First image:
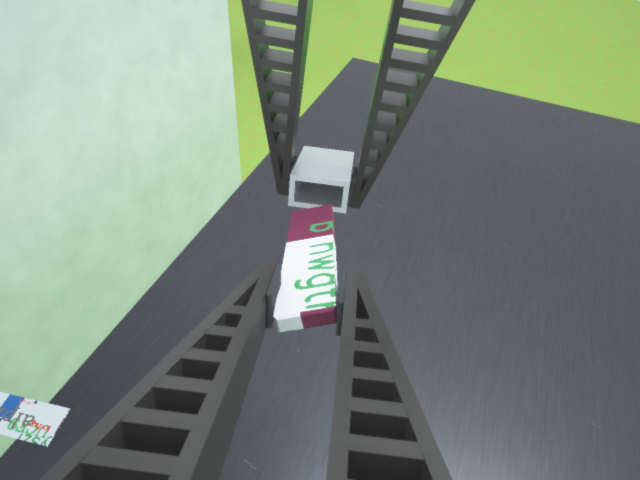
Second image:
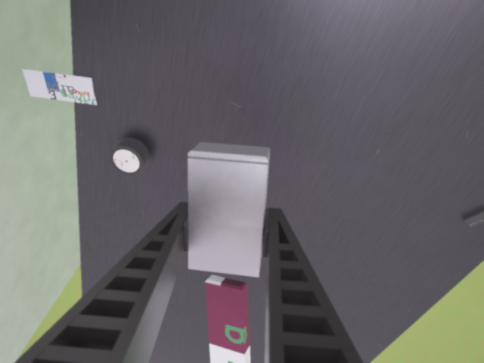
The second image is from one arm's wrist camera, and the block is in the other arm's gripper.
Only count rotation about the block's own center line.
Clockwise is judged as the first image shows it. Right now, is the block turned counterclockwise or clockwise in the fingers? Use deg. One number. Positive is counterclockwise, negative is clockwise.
14
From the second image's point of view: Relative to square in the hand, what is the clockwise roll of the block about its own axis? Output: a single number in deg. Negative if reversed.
14
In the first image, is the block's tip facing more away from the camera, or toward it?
away
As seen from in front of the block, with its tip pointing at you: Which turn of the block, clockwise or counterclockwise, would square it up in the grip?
counterclockwise
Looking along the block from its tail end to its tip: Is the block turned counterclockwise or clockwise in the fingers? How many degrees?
14° counterclockwise
